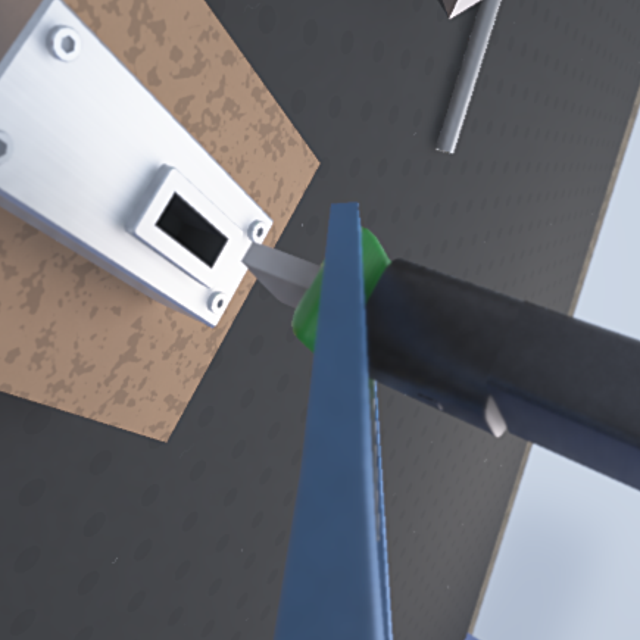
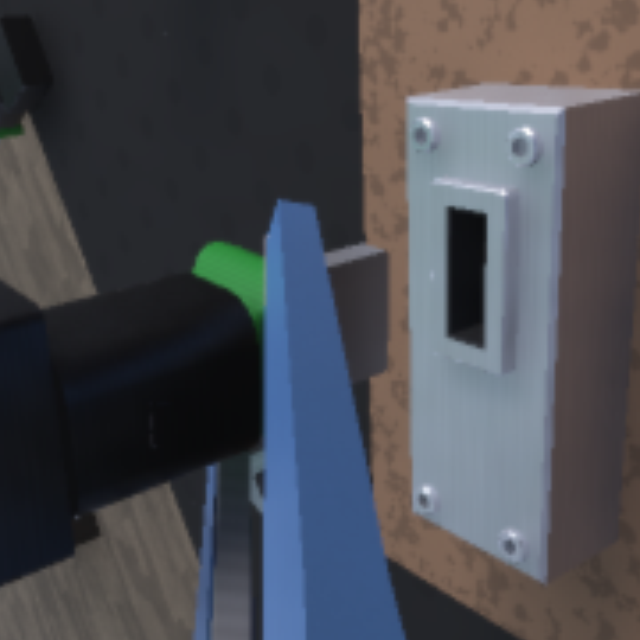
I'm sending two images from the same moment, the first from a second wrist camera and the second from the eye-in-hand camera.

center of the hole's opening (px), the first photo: x=194, y=232
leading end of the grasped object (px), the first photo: x=265, y=272
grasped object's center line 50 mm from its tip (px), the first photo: x=504, y=368
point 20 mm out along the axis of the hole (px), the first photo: x=268, y=261
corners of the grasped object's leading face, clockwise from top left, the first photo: x=251, y=241, x=288, y=281, x=278, y=299, x=239, y=261
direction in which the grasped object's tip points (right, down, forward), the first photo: [-0.83, -0.32, 0.46]
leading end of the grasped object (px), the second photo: x=378, y=307
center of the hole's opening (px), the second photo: x=465, y=278
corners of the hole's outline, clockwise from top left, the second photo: x=448, y=208, x=484, y=215, x=482, y=346, x=448, y=335
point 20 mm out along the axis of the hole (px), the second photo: x=369, y=309
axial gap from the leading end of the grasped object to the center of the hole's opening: 20.1 mm
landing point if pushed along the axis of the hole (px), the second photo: x=475, y=275
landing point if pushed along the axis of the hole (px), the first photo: x=191, y=242
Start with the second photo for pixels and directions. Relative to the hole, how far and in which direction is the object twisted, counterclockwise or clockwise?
It's twisted 3° clockwise.
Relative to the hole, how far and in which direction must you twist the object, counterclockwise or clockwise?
Twist it 3° counterclockwise.
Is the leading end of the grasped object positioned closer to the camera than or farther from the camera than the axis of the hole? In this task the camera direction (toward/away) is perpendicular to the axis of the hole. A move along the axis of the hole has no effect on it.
closer
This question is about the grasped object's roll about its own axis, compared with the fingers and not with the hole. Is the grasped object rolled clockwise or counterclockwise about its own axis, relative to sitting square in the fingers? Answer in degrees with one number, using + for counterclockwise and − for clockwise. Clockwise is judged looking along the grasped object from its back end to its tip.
25
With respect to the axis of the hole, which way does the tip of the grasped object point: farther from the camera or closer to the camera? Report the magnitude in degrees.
0 degrees
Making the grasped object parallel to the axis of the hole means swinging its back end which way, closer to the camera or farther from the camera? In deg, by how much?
0 degrees
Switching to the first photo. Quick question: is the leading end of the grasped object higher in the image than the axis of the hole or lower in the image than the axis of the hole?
lower
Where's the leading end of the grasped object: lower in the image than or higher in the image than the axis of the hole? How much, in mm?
lower, 2.1 mm
